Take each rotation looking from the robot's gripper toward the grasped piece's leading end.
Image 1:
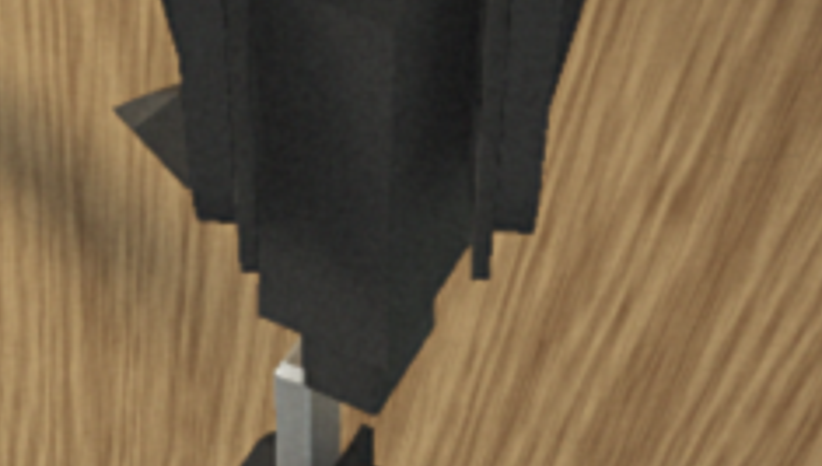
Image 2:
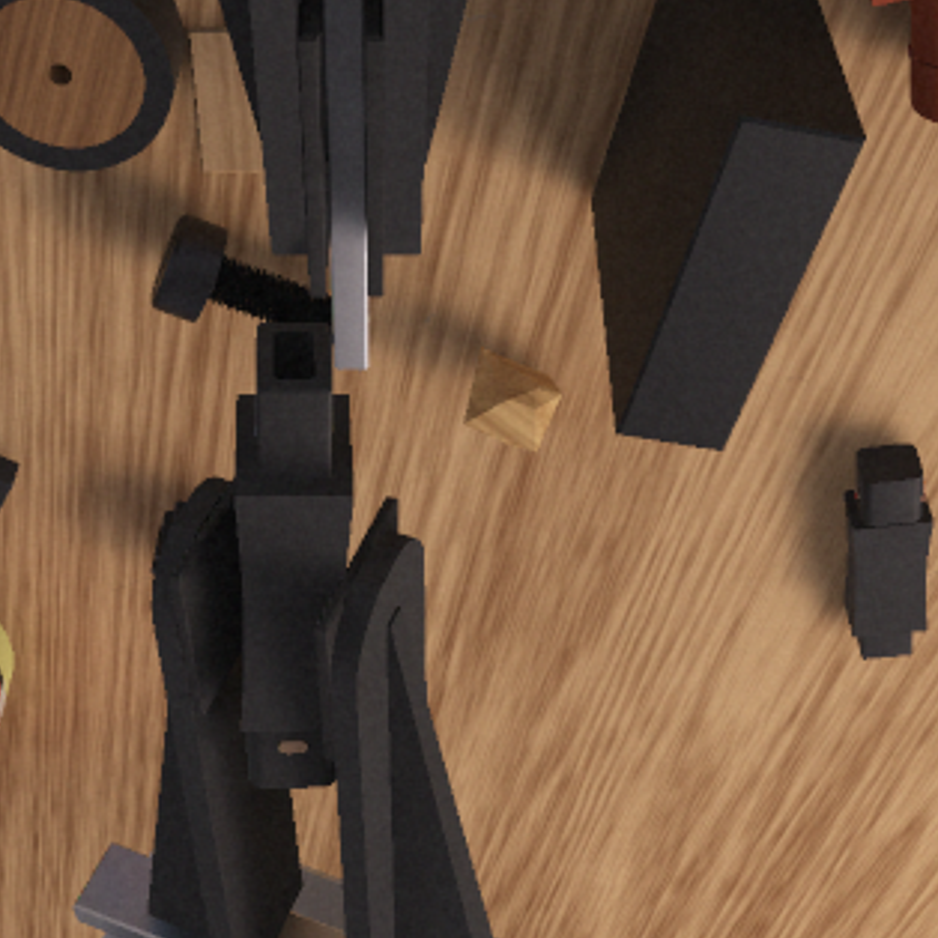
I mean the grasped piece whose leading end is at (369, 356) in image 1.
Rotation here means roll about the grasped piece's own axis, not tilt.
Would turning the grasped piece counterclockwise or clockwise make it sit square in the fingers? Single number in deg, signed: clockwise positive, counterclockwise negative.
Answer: -26
